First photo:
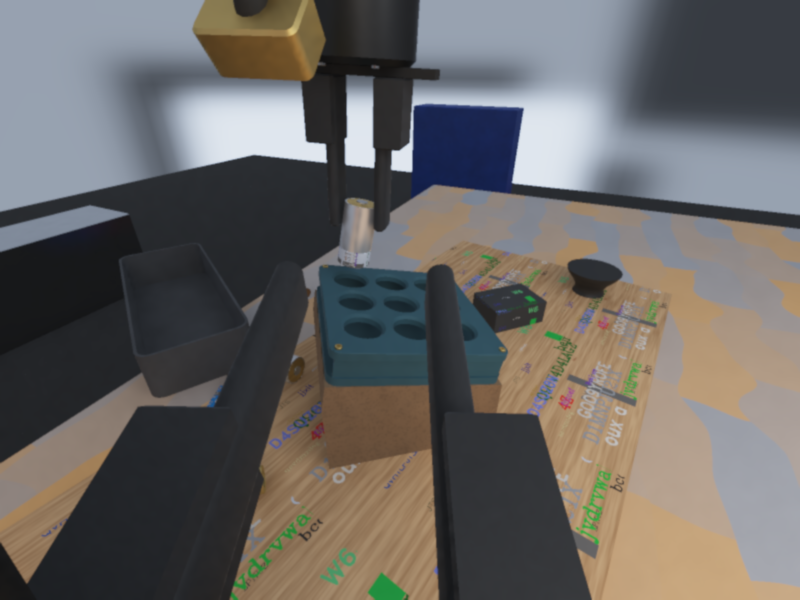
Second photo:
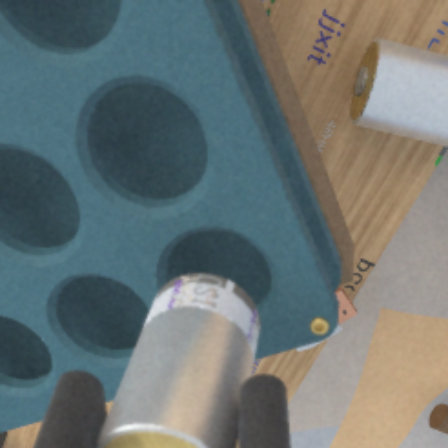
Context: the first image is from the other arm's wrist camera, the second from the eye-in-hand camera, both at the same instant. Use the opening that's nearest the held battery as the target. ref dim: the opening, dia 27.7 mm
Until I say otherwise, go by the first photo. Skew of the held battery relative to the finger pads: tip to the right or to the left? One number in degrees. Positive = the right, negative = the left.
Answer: -7
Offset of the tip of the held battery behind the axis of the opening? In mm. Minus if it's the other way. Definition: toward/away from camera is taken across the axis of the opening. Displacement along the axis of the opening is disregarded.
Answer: 0
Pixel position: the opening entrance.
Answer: (350, 278)
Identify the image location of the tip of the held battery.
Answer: (353, 261)
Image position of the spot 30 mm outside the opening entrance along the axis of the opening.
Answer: (355, 246)
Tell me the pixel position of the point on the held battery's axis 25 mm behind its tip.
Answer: (357, 233)
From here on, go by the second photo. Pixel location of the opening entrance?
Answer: (216, 284)
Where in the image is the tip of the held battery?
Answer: (206, 320)
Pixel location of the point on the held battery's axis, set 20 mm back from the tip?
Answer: (190, 373)
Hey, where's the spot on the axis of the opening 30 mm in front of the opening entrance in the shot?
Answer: (195, 357)
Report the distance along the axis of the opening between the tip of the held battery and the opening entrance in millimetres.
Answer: 16 mm
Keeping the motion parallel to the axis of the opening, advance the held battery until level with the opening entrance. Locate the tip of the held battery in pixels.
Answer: (217, 283)
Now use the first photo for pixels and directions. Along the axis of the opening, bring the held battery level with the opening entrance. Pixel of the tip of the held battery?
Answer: (350, 278)
